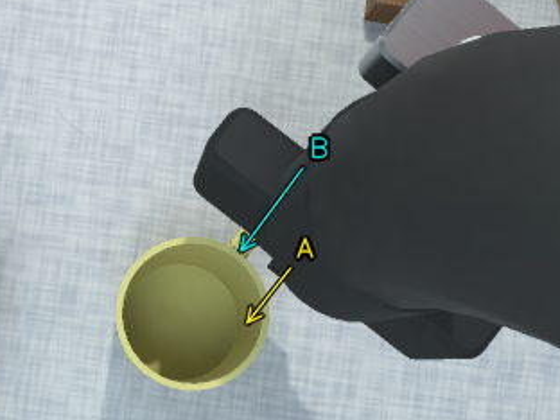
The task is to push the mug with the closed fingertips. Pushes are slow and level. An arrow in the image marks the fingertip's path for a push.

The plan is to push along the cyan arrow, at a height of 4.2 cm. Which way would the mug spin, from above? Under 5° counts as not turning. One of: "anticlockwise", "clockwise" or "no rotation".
no rotation
